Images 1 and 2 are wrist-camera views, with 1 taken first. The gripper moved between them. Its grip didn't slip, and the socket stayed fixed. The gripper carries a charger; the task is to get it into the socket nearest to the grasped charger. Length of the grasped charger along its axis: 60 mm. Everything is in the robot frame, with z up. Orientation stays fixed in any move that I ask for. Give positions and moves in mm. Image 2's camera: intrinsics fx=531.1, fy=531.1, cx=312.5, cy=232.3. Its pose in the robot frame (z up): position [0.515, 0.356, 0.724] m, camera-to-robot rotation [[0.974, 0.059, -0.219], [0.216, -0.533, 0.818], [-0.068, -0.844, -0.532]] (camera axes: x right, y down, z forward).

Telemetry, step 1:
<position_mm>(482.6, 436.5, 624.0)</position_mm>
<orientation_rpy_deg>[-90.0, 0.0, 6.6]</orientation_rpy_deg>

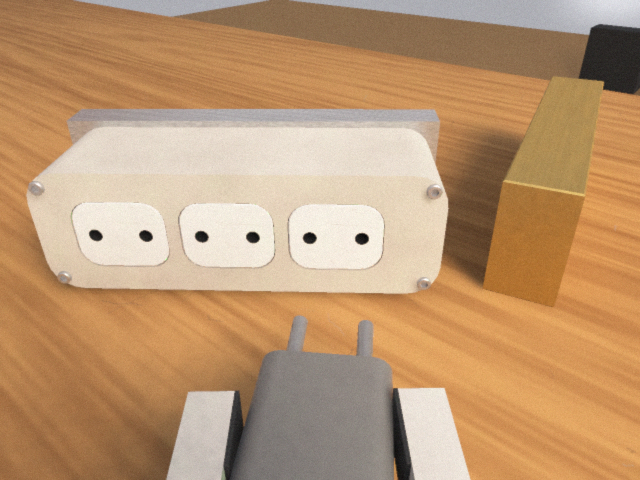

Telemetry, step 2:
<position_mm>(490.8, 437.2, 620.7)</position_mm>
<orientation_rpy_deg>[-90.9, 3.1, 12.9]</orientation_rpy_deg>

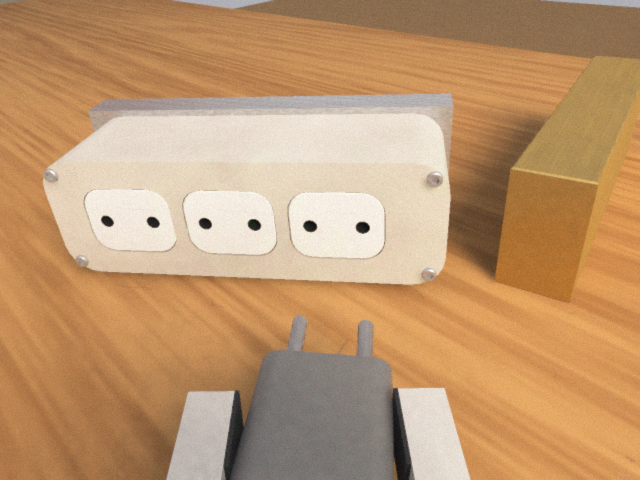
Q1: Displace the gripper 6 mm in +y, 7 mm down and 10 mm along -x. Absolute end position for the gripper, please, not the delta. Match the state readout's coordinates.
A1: (480.8, 443.2, 613.7)
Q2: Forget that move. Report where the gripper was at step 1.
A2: (482.6, 436.5, 624.0)
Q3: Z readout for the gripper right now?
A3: 620.7 mm
